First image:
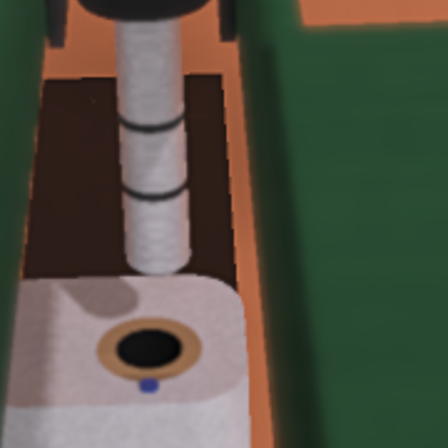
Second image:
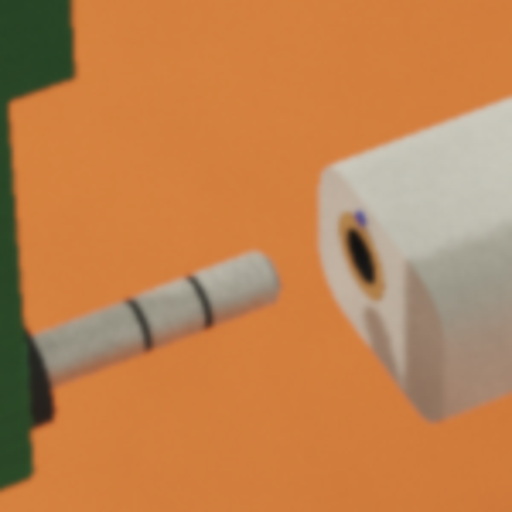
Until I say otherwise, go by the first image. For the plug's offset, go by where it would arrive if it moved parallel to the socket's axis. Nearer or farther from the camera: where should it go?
farther

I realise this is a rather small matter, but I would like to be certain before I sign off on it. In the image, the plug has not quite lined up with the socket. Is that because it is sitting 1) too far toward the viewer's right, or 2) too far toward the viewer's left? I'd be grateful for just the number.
1
